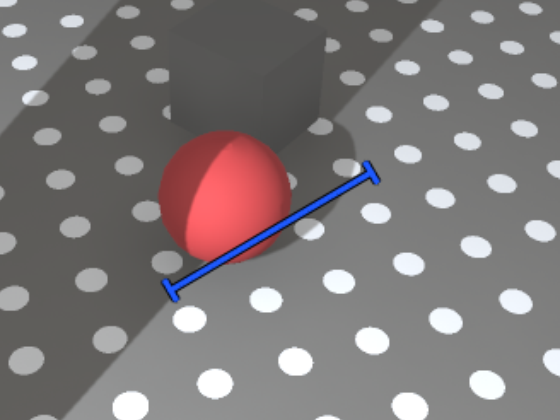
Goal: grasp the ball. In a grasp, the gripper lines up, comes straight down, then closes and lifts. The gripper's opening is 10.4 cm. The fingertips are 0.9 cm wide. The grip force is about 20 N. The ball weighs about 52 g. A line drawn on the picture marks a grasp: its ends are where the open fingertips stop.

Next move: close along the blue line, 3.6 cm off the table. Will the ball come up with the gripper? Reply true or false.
false
